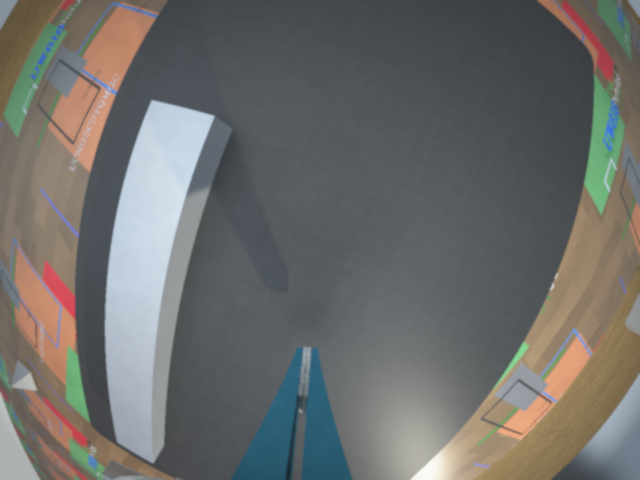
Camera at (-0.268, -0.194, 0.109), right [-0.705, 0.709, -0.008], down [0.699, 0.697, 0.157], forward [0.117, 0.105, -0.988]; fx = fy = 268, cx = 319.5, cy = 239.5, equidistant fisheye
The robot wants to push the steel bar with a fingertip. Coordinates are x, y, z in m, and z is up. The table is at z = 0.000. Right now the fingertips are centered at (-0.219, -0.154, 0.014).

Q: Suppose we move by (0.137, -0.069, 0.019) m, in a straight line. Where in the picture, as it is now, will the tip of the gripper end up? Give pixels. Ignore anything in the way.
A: (75, 399)

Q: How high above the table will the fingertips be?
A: 0.033 m

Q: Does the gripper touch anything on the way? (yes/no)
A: no
